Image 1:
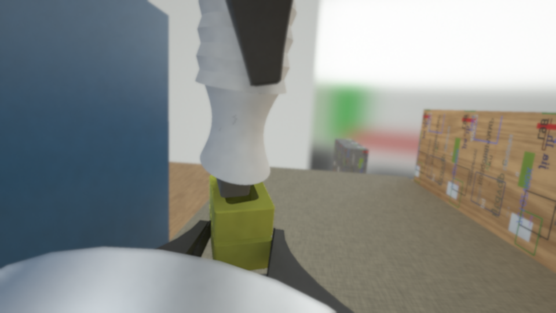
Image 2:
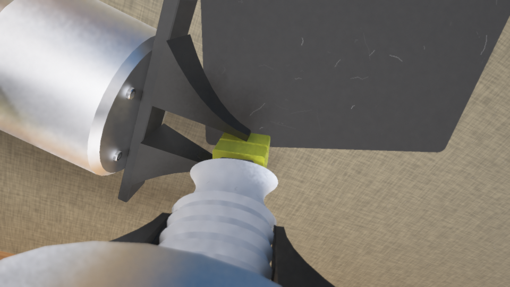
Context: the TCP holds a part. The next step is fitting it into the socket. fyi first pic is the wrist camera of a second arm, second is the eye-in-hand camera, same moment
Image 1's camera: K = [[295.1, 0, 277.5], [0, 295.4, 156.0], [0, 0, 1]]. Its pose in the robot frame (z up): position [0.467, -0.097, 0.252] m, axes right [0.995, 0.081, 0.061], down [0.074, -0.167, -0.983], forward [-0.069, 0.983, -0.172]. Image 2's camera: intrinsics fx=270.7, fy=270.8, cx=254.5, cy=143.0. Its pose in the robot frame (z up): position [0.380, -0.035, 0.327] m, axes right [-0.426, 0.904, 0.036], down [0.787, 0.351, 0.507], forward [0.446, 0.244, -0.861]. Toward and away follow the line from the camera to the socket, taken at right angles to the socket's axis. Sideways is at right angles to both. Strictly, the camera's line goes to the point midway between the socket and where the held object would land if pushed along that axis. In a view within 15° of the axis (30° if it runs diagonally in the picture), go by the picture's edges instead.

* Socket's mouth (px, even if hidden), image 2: [237, 169]
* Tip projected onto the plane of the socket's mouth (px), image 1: [232, 190]
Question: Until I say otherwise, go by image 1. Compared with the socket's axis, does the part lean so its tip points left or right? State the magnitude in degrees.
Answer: Left, 3°
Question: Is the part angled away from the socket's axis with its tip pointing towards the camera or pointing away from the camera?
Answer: Towards
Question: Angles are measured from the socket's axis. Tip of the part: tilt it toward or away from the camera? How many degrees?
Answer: Away, 5°
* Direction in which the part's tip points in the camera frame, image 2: [0.09, -0.52, 0.85]
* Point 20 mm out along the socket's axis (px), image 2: [226, 196]
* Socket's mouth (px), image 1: [239, 189]
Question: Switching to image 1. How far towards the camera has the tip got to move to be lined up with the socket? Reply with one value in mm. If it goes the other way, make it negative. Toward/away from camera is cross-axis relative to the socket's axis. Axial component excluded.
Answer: -0.5
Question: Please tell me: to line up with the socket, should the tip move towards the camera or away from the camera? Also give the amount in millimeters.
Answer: Away, 0.5 mm
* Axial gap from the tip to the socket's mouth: 1.0 mm
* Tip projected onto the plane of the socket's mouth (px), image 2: [237, 165]
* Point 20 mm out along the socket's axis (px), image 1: [242, 129]
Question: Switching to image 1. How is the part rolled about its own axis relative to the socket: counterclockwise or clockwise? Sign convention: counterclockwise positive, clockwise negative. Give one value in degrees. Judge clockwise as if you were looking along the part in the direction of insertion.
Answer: 0
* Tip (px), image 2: [236, 166]
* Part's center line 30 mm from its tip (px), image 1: [240, 90]
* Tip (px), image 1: [232, 187]
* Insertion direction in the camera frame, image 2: [0.17, -0.46, 0.87]
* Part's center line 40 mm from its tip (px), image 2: [218, 237]
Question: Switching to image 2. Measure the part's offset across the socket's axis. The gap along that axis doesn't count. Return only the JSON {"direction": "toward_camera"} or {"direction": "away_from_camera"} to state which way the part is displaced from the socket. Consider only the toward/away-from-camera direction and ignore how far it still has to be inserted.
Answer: {"direction": "toward_camera"}
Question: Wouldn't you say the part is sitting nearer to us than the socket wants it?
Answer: Yes
